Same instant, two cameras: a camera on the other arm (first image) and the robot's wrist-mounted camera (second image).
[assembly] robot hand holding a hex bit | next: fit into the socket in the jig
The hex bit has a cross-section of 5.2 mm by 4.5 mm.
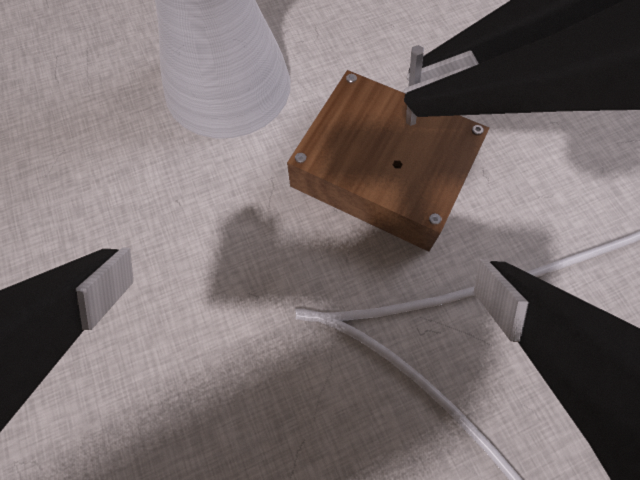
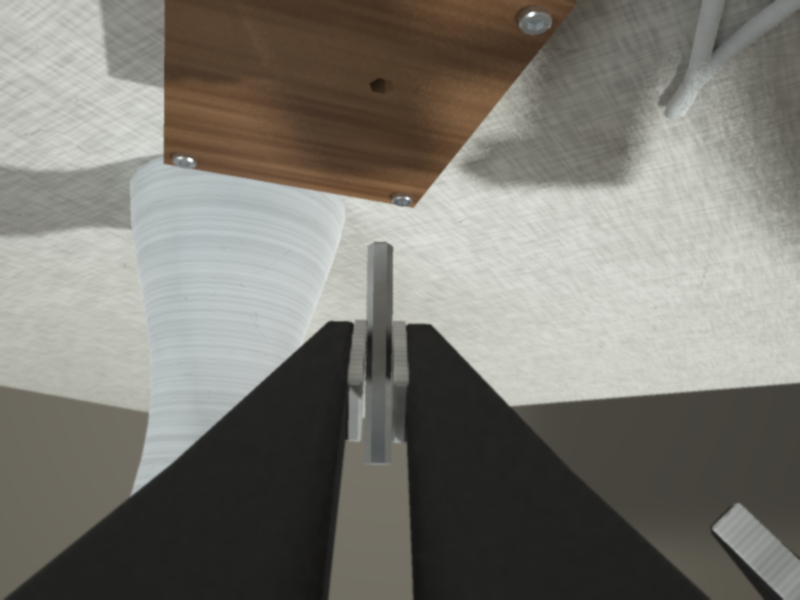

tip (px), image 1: (411, 121)
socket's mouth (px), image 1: (397, 164)
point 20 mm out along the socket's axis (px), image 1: (403, 142)
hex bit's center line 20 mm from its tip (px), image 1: (413, 91)
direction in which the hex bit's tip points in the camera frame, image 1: [0.13, 0.38, 0.92]
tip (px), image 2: (380, 244)
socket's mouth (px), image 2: (381, 86)
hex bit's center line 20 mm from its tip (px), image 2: (379, 342)
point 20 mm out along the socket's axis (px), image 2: (378, 165)
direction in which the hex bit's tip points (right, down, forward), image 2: [0.01, -0.98, 0.21]
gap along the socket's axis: 38.3 mm
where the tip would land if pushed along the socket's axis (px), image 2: (386, 85)
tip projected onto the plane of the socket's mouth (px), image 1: (398, 166)
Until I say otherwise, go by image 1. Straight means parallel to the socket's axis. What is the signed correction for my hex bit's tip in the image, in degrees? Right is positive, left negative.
-7°
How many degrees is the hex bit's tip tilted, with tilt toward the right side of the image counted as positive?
7°
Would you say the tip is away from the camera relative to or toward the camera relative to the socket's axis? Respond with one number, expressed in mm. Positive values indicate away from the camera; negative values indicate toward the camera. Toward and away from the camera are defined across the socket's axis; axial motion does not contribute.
-0.9
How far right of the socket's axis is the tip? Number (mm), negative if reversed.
0.5
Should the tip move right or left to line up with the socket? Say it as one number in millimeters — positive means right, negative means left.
-0.5
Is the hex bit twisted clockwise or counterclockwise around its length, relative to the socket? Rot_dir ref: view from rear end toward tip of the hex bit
counterclockwise
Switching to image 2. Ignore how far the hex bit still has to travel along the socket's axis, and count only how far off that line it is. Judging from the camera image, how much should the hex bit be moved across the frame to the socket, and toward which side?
0.9 mm toward the left
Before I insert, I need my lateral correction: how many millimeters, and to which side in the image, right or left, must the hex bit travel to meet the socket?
0.9 mm, left
